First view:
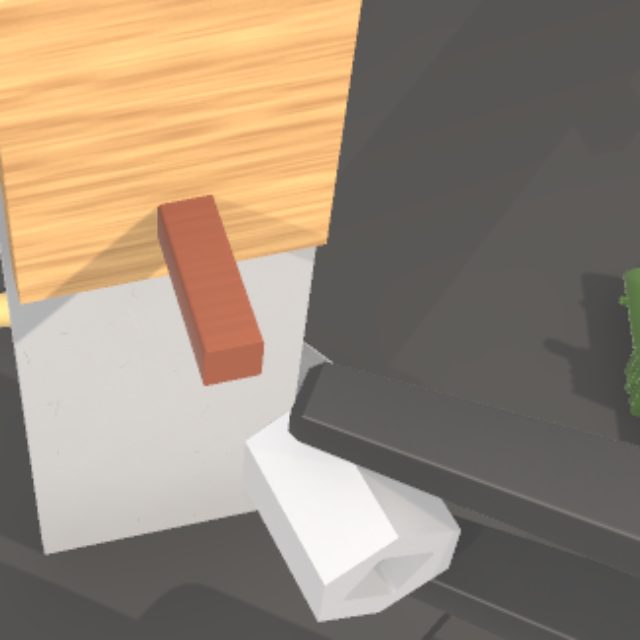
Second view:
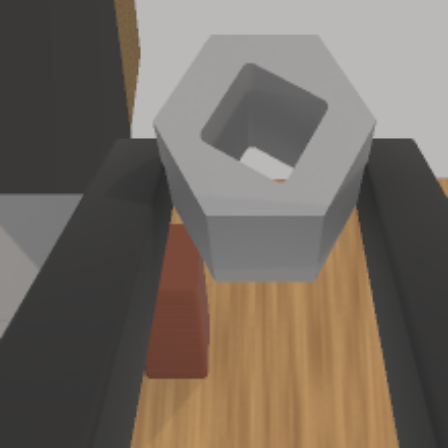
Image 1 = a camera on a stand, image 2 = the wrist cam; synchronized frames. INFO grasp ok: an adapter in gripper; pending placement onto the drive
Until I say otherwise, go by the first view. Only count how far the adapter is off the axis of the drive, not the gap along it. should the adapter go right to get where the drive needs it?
no

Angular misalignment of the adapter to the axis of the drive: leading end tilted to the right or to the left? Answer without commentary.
left

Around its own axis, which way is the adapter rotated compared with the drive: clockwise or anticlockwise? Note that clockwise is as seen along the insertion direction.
clockwise

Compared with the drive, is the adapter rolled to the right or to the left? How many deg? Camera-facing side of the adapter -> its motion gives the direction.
30 degrees right

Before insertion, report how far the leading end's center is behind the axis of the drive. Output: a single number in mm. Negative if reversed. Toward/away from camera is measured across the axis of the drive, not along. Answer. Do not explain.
-13

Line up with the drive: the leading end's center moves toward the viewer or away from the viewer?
away
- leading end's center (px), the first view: (305, 435)
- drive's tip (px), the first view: (233, 364)
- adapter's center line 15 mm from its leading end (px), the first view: (358, 525)
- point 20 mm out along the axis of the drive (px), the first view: (270, 476)
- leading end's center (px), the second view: (264, 198)
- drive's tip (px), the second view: (164, 256)
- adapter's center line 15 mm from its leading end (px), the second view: (264, 150)
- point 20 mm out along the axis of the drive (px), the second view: (151, 179)
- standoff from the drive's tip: 22 mm
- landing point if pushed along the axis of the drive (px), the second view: (265, 282)
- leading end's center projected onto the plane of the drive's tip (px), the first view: (261, 309)
